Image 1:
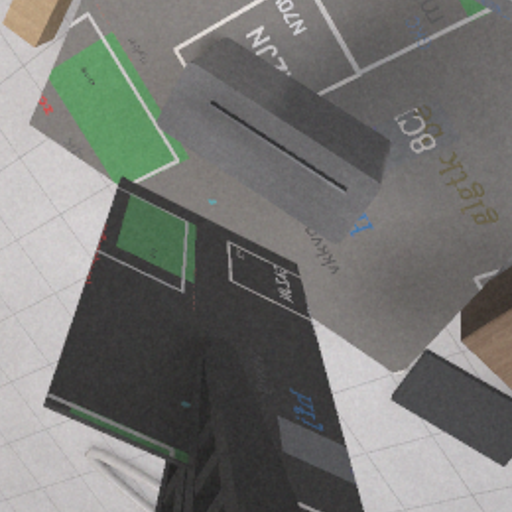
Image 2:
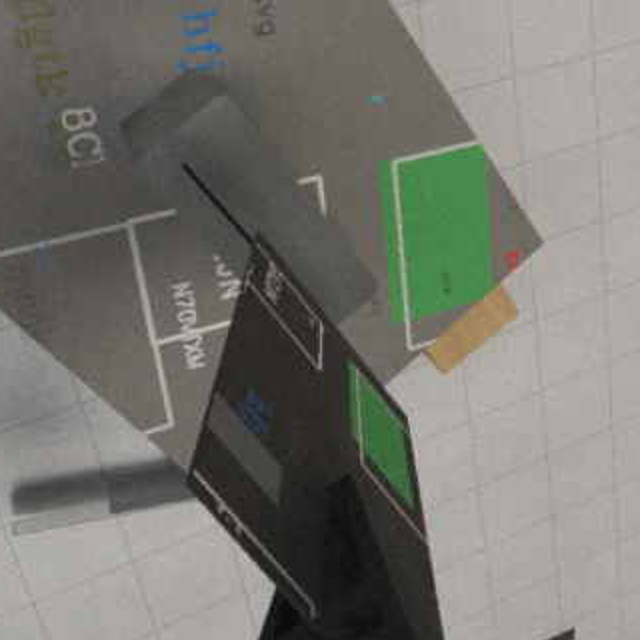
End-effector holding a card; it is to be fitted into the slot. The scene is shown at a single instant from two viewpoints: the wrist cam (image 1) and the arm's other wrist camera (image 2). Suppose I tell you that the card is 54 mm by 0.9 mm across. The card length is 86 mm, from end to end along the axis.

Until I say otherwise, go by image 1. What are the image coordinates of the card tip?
[210, 221]
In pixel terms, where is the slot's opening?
[277, 146]
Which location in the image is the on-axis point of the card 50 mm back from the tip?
[212, 331]
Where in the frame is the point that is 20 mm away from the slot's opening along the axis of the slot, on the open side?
[261, 170]
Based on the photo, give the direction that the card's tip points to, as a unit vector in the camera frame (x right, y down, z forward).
[-0.03, -0.23, 0.97]
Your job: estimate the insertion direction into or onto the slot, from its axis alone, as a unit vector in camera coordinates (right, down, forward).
[0.32, -0.30, 0.90]
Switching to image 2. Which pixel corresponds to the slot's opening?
[247, 238]
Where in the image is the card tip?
[334, 327]
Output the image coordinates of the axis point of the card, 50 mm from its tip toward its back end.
[334, 464]
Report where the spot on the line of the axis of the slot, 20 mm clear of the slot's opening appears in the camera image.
[268, 268]
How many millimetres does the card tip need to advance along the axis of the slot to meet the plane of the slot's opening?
52 mm
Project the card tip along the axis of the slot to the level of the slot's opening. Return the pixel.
[267, 239]
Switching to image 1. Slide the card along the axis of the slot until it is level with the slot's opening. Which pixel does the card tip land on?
[261, 147]
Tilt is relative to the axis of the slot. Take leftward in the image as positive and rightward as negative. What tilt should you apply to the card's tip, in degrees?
-20°
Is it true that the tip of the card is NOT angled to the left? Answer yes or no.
no
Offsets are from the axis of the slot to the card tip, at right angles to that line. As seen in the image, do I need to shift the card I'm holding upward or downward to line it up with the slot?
upward
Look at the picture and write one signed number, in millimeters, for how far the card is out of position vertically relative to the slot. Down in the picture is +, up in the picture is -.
+1 mm
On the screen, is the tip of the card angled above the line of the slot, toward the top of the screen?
No
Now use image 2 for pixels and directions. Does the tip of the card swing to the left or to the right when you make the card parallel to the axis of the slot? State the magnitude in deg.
left, 20°
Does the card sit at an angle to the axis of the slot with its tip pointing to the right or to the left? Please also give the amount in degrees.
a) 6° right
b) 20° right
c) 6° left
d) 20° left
b
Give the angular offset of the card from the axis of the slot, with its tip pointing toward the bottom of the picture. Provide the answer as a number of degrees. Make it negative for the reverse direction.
4
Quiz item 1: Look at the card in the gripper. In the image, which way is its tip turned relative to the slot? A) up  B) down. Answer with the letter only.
B
